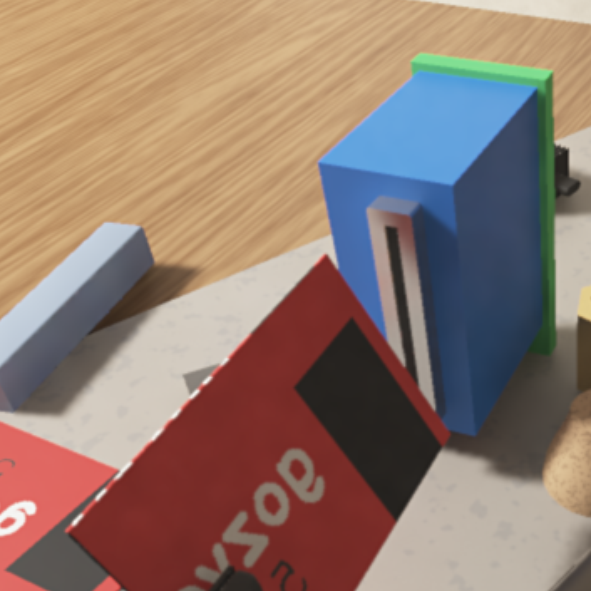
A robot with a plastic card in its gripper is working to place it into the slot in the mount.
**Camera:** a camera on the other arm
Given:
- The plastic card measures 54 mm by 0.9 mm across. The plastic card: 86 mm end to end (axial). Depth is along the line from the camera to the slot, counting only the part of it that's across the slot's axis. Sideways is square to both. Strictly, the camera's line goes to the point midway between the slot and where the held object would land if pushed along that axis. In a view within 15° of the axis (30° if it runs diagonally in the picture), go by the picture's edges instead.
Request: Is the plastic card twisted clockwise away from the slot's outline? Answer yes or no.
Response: No
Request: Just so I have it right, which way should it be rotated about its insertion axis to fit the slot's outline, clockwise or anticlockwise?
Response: Clockwise
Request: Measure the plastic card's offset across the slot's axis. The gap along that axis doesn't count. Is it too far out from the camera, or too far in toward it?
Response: Too far in toward the camera, 3.2 mm.
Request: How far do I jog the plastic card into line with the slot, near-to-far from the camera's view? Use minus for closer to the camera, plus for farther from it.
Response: +3.2 mm
